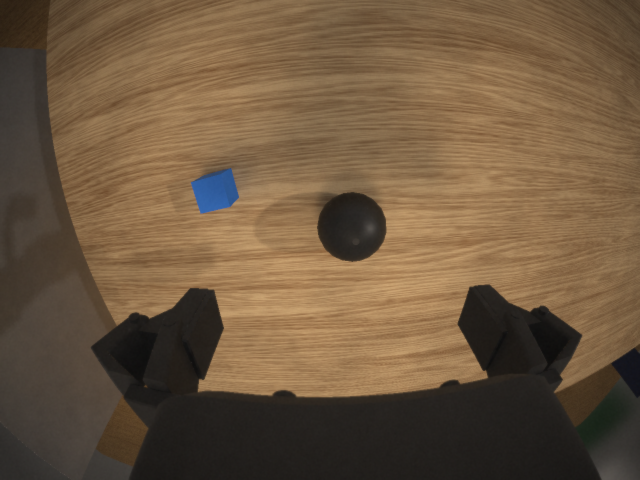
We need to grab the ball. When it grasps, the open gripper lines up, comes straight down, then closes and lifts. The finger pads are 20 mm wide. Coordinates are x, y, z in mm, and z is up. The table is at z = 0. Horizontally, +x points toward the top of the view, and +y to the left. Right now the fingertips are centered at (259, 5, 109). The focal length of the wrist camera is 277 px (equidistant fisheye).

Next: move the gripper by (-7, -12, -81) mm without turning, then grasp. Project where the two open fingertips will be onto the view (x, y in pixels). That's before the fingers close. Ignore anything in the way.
(276, 240) and (425, 239)

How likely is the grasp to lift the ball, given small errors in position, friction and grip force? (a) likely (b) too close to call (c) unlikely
a
